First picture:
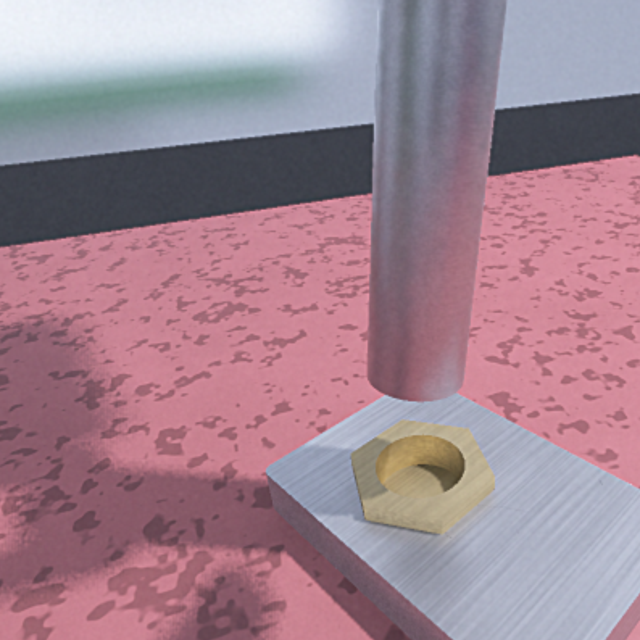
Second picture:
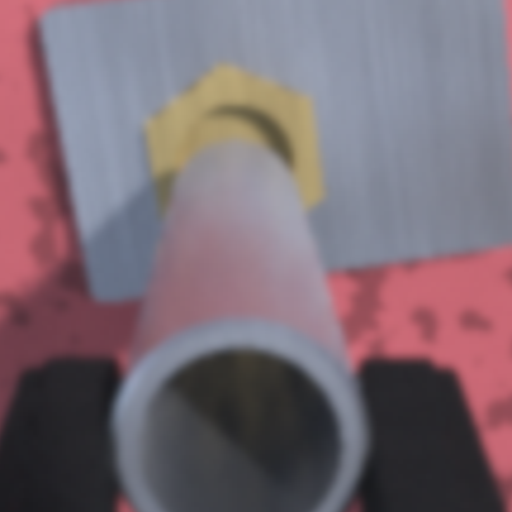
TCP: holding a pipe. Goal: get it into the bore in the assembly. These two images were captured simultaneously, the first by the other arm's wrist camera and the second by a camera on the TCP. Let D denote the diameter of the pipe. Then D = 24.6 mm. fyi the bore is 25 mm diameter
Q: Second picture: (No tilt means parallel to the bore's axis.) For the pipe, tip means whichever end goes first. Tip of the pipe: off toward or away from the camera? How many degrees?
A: Away, 7°
